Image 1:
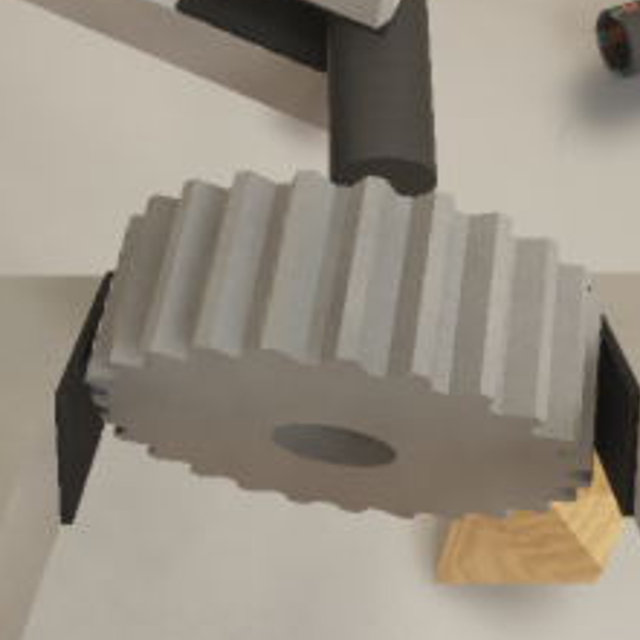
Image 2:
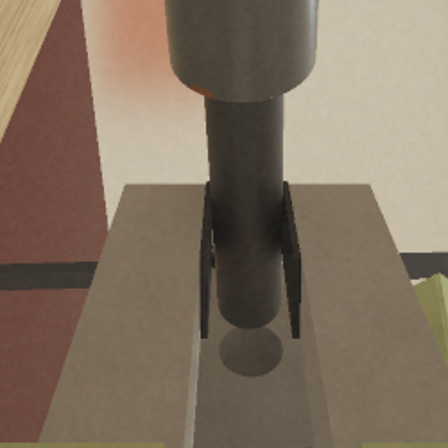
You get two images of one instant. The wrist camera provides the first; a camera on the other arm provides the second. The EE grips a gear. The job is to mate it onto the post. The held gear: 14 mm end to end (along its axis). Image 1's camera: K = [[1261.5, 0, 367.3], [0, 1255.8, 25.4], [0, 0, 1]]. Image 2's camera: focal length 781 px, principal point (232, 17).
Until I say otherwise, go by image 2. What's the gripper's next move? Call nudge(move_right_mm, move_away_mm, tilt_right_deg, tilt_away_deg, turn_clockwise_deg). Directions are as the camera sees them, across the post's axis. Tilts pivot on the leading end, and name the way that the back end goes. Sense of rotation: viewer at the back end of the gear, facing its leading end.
nudge(0.0, 2.3, 1, 10, 0)
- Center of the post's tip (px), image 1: (382, 183)
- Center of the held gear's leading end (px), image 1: (360, 286)
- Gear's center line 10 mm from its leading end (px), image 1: (341, 395)
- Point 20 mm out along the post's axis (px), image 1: (389, 393)
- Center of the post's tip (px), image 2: (249, 300)
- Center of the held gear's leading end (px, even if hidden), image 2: (250, 349)
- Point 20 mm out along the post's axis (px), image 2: (251, 367)
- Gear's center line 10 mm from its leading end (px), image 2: (251, 390)
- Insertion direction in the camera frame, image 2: [-0.03, -0.81, -0.59]
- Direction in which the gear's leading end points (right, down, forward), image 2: [-0.02, -0.90, -0.44]
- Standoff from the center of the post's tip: 10.4 mm
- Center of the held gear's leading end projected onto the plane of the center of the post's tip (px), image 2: (249, 313)
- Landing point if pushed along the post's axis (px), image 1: (358, 182)
